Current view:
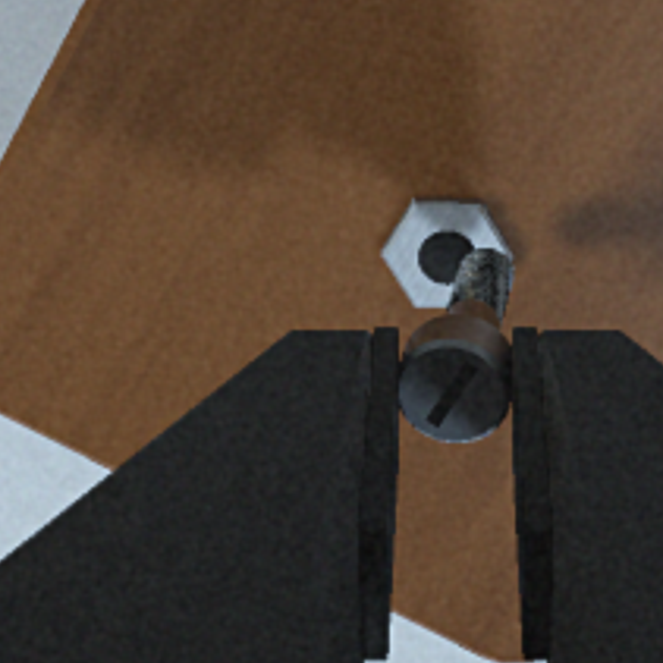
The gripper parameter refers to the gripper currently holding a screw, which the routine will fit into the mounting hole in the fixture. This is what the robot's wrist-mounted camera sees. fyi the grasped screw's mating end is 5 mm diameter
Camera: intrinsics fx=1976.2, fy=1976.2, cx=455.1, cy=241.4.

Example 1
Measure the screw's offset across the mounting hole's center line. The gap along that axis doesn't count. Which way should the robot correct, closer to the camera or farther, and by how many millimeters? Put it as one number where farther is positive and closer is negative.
+2 mm

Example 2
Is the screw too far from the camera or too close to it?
Too close to the camera, by 2 mm.

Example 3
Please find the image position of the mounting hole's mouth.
(447, 258)

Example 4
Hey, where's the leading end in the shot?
(487, 271)

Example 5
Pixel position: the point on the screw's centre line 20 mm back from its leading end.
(456, 377)

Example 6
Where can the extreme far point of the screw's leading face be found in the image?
(485, 295)

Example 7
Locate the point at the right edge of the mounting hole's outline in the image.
(477, 259)

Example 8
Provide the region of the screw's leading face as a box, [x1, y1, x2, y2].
[460, 246, 513, 295]

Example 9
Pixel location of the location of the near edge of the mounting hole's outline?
(448, 230)

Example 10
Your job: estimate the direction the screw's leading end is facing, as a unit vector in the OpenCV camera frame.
[0.14, -0.42, 0.90]

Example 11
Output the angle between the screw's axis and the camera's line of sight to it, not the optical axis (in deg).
26°

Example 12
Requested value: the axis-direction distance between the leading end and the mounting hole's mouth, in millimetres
6 mm

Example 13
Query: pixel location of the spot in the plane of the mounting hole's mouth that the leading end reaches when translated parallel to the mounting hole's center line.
(488, 244)
